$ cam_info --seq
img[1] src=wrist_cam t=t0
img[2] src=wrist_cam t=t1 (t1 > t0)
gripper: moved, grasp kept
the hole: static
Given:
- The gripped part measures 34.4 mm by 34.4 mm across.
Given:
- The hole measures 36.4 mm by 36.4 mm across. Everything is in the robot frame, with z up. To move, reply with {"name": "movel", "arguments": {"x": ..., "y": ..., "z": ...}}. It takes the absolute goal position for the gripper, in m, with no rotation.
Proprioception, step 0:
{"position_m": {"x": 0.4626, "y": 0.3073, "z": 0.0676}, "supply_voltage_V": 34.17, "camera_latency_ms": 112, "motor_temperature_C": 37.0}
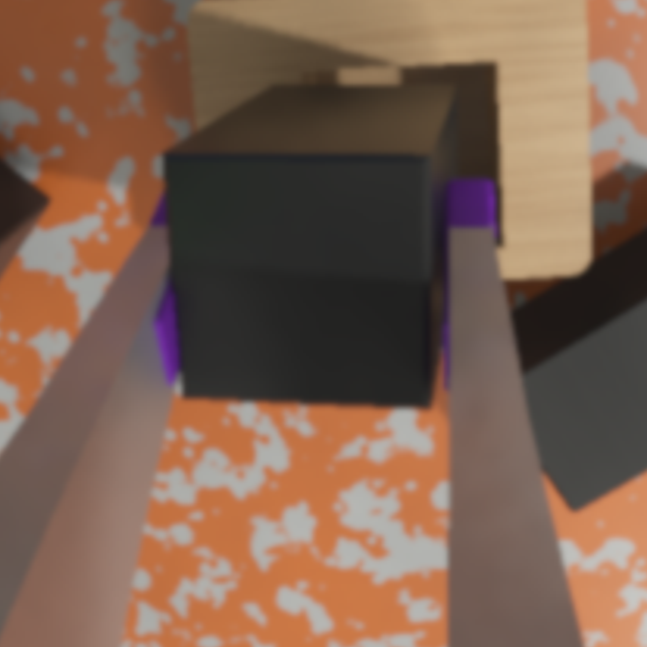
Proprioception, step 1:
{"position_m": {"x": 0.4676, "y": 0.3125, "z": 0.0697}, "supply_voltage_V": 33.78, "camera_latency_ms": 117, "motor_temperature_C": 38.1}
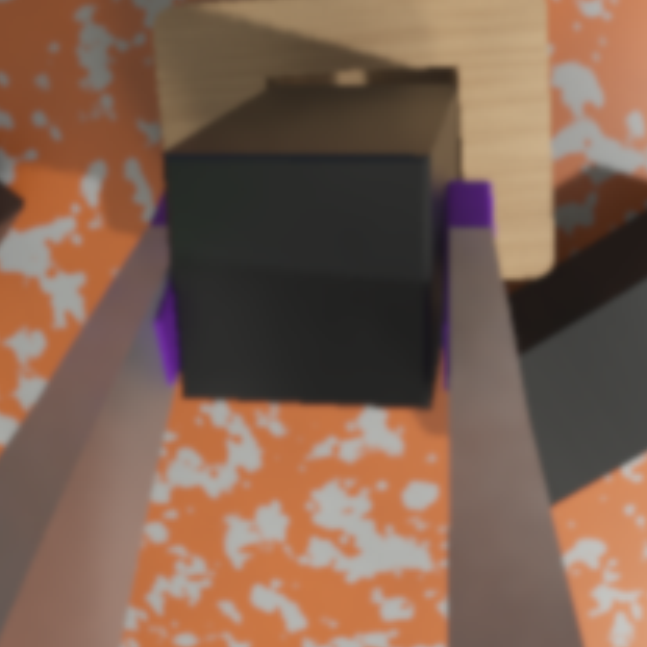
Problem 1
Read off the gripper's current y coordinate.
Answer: 0.3125

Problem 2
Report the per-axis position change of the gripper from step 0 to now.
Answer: {"x": 0.0050, "y": 0.0052, "z": 0.0021}

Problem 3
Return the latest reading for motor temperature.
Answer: 38.1 C
